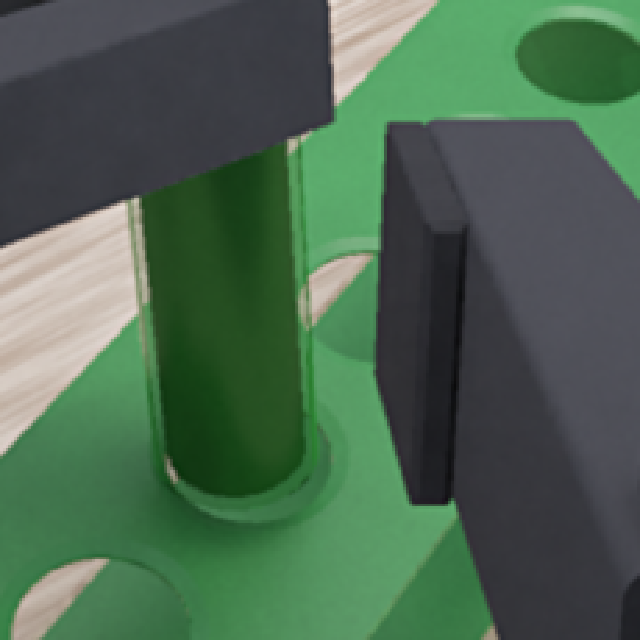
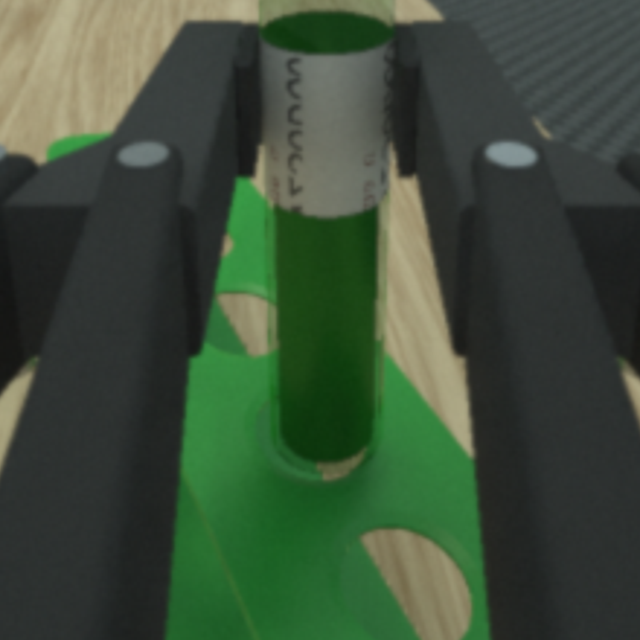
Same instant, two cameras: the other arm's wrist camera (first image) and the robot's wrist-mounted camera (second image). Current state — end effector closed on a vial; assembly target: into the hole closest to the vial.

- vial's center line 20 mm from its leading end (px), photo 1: (225, 324)

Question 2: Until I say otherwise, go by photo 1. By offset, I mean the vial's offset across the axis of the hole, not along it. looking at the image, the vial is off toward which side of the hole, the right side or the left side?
the left side

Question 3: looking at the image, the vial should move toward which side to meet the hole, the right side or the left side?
the right side

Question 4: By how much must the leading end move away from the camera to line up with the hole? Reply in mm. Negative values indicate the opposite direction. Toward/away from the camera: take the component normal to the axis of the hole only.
3.4

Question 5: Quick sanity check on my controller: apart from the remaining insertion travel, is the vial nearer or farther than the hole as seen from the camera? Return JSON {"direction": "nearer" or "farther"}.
{"direction": "nearer"}
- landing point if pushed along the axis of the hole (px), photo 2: (324, 443)
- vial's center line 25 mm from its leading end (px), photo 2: (326, 311)
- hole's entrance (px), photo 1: (249, 451)

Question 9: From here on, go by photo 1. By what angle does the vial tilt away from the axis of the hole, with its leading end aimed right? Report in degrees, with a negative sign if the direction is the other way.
6

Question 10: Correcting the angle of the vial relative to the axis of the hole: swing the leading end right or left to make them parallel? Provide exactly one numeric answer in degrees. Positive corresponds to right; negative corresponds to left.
-6
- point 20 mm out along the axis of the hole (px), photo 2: (332, 336)

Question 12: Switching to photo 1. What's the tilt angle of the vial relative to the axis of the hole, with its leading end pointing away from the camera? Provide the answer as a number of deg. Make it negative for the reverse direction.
-9

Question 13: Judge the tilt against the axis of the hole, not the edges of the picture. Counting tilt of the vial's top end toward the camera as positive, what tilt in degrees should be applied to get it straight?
9°
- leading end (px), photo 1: (236, 459)
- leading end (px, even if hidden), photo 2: (326, 432)
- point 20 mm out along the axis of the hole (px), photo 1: (255, 337)
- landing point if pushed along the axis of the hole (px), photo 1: (236, 472)
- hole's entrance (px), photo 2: (311, 428)

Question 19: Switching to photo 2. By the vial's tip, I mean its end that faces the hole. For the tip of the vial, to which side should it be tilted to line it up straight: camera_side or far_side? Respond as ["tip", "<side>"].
["tip", "camera_side"]
